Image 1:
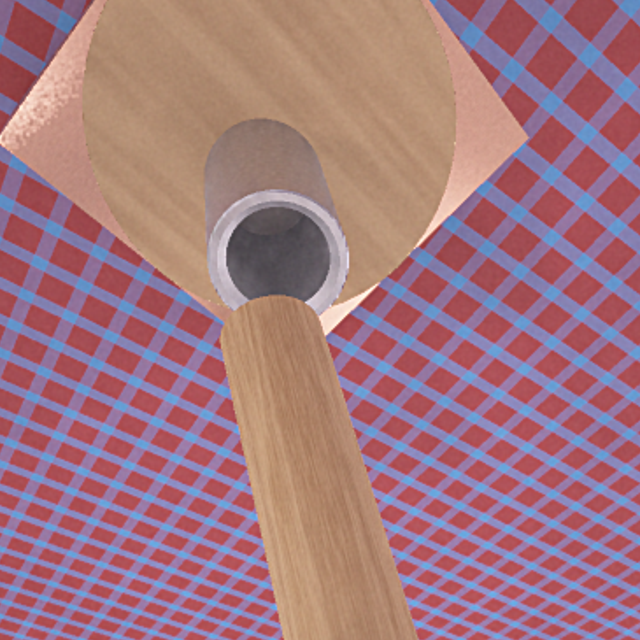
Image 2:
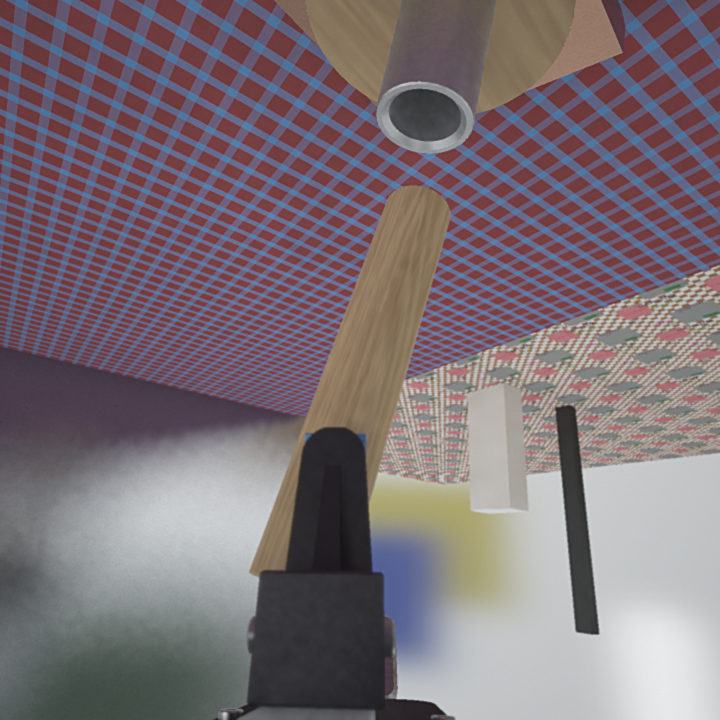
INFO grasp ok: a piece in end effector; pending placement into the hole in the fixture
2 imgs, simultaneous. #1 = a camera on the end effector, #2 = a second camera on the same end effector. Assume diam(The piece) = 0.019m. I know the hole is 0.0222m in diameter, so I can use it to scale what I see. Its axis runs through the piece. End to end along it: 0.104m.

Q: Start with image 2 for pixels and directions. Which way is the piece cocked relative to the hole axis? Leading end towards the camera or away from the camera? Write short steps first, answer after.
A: If it were straight, the piece would be seen about 59° from end-on
It's seen about 45° from end-on
Its rear end leans 59 - 45 = 14° towards the camera, so its leading end points away from the camera
Final answer: away
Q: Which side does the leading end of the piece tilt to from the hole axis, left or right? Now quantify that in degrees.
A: right, 5°
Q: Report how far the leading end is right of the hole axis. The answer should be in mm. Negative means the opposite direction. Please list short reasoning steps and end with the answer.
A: Leading end at (417, 212), hole at (423, 121)
Gap along the axis ≈ 30.4 mm
Pushed straight in, it lands at (436, 123)
Its miss has a component of 12.8 px right
Scale that way ≈ 3.3 px/mm
Offset = 12.8 / 3.3 = 3.9 mm
Final answer: 3.9
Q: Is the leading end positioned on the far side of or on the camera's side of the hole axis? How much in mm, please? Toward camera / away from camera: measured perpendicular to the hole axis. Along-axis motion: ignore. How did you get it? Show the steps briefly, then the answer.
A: Image 2: leading end at (417, 212), hole at (423, 121)
Image 1: leading end at (271, 337), hole at (279, 263)
Let g be the gap along the axis, d the offset away from image 2's camera, and s the offset to the right in image 2
s ≈ 3.9 mm
In image 2 it looks 23.3 mm out along the axis: 0.77 g + 0.64 d - 0.01 s = 23.3
In image 1 it looks 12.2 mm out along the axis: 0.41 g - 0.91 d - 0.08 s = 12.2
Solving: g = 30.4 mm, d = -0.1 mm
Final answer: camera's side, 0.1 mm
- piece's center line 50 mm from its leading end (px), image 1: (330, 561)
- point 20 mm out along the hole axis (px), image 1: (287, 308)
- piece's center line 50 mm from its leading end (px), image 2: (370, 356)
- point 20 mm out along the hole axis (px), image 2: (411, 178)
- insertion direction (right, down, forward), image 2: [0.21, -0.95, 0.23]
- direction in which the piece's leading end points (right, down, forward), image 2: [0.29, -0.84, 0.46]
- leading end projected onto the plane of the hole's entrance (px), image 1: (261, 266)
